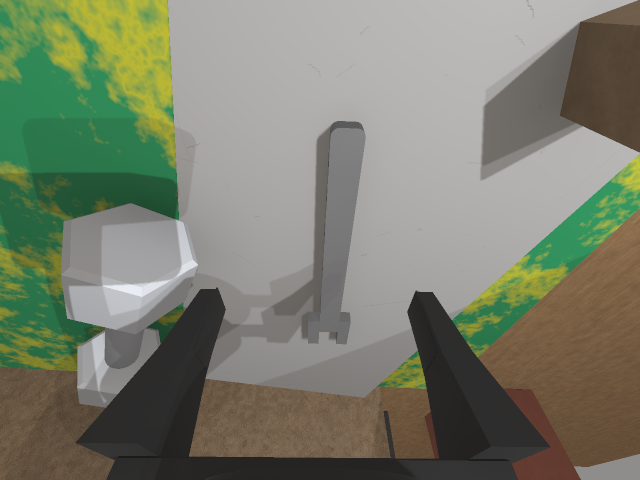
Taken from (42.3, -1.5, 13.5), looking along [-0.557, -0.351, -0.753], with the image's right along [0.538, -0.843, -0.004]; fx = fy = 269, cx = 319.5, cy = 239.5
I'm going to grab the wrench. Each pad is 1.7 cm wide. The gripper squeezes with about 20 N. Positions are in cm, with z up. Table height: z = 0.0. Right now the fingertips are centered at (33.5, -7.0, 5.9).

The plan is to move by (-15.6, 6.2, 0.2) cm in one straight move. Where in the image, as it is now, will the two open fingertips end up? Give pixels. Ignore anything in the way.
(61, 385) and (187, 386)

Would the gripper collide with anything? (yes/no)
no

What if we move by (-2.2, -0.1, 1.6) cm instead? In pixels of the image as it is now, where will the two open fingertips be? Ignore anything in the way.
(199, 352) and (387, 354)

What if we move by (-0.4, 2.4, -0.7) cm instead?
(173, 273) and (364, 275)

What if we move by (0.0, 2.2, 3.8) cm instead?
(124, 371) and (391, 374)

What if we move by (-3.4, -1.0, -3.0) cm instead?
(233, 292) and (372, 294)

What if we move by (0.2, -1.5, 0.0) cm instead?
(253, 307) and (435, 309)

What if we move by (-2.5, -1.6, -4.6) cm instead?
(251, 269) and (383, 271)

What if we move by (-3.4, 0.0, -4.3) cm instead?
(223, 271) and (357, 273)

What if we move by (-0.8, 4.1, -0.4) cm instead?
(128, 269) and (328, 272)
